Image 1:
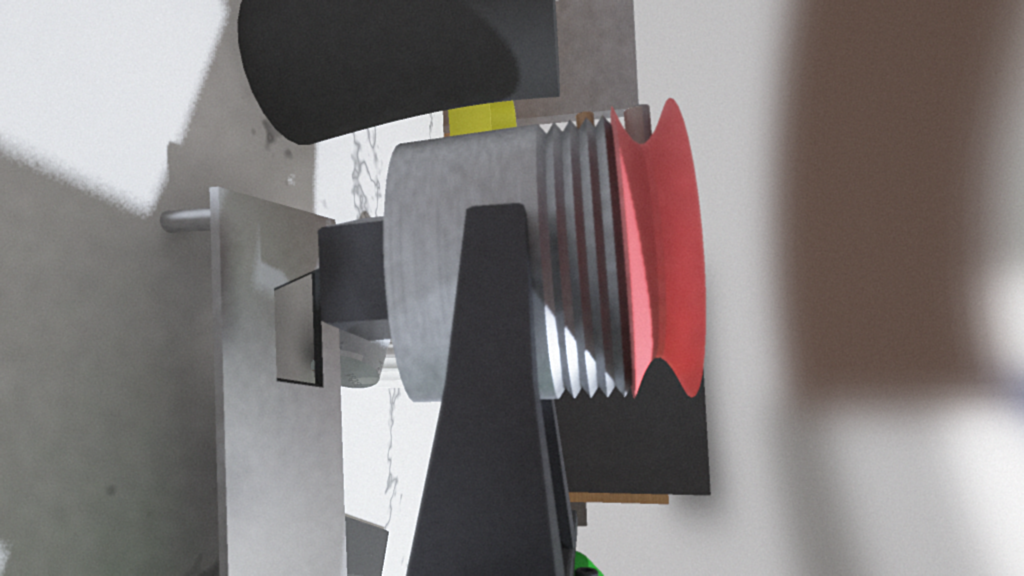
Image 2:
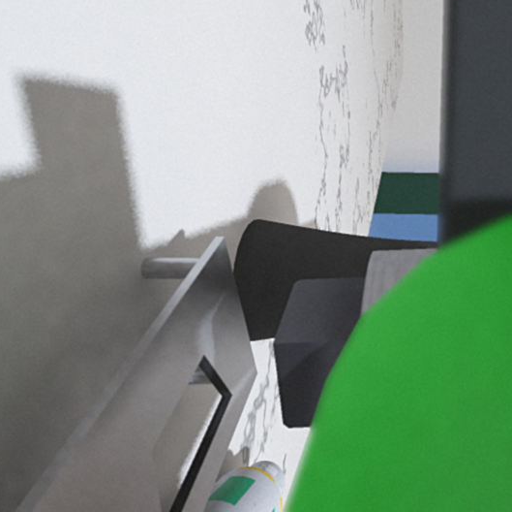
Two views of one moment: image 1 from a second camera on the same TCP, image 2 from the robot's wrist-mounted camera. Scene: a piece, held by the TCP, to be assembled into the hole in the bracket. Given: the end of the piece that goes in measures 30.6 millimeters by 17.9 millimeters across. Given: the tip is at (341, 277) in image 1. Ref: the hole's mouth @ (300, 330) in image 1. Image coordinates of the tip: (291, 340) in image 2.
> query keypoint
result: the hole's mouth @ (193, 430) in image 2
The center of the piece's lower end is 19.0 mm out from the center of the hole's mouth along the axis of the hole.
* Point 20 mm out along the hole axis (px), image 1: (372, 328)
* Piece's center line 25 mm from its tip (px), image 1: (444, 268)
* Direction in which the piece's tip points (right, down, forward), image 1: [-0.98, 0.08, 0.19]
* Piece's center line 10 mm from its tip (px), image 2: (337, 338)
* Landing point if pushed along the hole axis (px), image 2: (204, 339)
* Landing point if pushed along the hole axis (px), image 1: (266, 281)
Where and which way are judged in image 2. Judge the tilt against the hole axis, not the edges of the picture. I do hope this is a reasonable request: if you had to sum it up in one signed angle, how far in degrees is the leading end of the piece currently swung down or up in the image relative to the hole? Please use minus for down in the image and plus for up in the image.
-3°
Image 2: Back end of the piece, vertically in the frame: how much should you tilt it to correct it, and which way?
3°, down
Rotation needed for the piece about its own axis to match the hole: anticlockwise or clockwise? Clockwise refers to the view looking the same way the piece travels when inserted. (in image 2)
Anticlockwise
